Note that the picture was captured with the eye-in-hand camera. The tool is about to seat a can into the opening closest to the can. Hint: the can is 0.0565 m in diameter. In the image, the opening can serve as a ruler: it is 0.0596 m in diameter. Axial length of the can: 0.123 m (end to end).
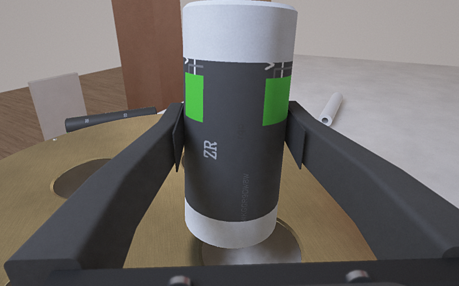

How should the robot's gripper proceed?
Swing the can's upper end 6.0 degrees towards the camera, pivoting on its bottom. Shift the can 13.1 mm right and 10.4 mm towards the camera. Then guide it straight in.
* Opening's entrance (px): (250, 246)
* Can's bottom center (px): (230, 216)
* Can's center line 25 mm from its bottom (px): (231, 181)
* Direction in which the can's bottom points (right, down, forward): [-0.03, 0.96, 0.28]
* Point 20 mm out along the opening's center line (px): (251, 221)
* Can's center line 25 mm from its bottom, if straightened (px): (230, 184)
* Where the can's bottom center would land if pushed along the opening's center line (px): (230, 232)
